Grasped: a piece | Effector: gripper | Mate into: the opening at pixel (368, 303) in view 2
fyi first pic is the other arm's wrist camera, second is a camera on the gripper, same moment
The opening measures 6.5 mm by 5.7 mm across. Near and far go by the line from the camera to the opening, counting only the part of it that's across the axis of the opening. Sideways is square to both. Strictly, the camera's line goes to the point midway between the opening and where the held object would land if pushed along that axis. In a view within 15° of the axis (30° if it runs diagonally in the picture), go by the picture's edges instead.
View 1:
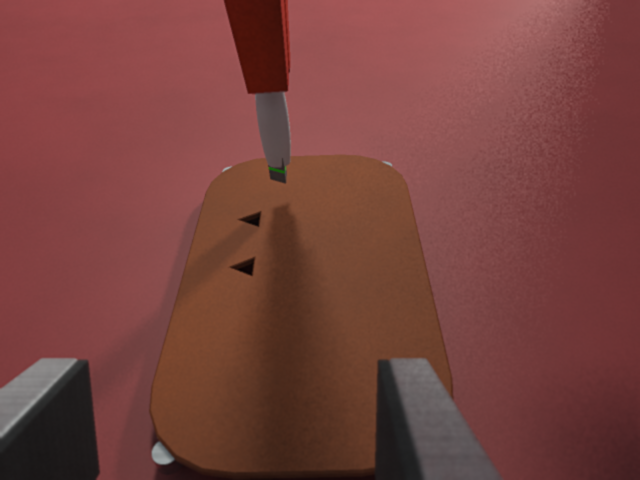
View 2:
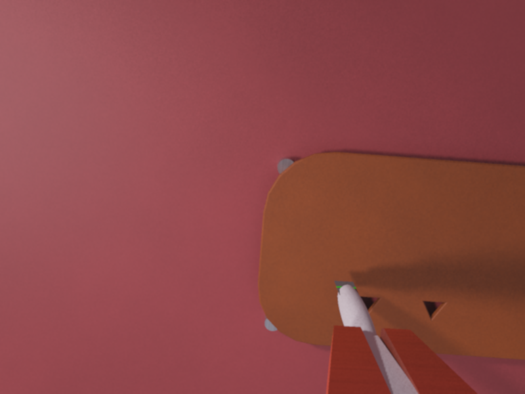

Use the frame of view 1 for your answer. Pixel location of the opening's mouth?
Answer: [252, 219]

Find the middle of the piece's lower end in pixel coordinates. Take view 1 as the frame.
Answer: [281, 178]

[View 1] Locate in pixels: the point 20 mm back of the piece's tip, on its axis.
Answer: [272, 113]

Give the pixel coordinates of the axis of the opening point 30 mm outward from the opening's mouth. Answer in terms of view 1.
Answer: [238, 117]

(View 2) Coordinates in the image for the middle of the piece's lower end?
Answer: [342, 286]

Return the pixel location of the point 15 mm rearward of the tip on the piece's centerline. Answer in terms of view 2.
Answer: [354, 314]

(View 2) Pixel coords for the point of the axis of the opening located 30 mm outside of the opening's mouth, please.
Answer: [397, 364]

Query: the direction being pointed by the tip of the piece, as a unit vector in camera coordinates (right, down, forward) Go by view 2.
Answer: [-0.02, -0.27, 0.96]

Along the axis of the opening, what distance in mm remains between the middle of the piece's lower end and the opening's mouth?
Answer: 6.3 mm

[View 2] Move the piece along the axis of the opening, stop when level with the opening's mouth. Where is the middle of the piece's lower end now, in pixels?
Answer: [339, 276]

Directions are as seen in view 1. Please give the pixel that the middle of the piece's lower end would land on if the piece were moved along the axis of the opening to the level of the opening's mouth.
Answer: [283, 197]

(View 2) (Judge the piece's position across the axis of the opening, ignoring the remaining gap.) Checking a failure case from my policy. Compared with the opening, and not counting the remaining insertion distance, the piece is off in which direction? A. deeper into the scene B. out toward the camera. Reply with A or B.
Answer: B

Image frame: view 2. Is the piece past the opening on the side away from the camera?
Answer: No

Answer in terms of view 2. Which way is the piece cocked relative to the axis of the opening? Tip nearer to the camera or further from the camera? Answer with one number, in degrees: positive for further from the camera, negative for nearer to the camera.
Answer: -2

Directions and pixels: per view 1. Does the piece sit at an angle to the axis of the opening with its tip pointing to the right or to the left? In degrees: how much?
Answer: right, 2°

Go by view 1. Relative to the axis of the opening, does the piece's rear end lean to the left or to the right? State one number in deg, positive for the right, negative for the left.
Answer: -2
